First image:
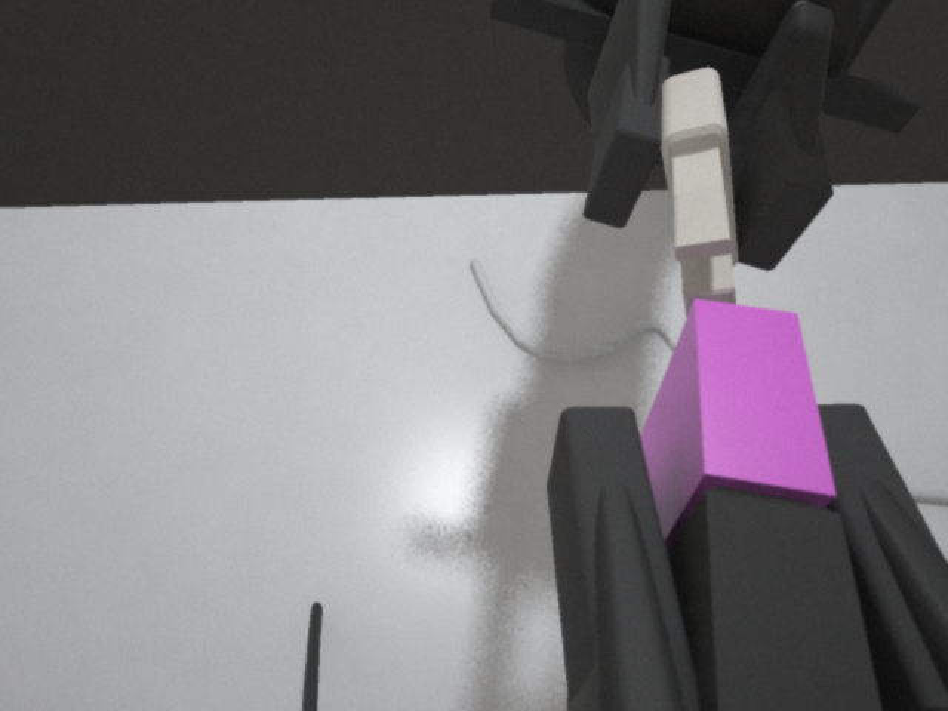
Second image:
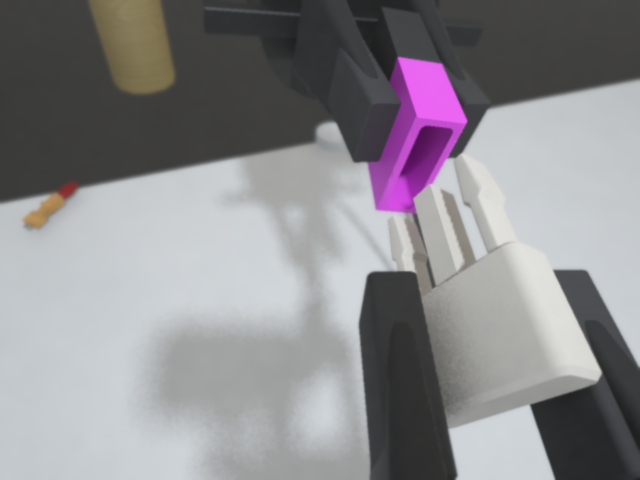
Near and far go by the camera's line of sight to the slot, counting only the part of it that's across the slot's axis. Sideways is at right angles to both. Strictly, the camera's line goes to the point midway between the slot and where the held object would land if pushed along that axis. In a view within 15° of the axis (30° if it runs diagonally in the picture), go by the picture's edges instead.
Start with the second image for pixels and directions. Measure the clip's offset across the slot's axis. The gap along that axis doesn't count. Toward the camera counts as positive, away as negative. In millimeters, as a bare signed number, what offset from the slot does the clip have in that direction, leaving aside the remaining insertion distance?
3.3
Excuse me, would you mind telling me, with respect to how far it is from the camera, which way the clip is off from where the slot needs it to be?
Too near the camera
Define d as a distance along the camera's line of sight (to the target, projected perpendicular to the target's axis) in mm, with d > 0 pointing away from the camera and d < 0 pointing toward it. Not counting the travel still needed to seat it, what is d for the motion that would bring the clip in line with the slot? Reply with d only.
3.3
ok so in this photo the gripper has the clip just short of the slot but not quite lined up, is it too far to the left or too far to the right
too far to the right
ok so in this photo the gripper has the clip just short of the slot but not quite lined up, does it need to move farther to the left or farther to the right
farther to the left
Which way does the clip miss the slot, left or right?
right
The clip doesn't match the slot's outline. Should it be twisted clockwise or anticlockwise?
anticlockwise
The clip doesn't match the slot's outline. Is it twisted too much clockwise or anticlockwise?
clockwise
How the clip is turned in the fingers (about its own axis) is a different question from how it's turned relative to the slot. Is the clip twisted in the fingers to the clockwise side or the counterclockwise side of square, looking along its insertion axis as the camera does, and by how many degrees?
the clockwise side, 31 degrees
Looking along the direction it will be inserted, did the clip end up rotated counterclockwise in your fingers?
No
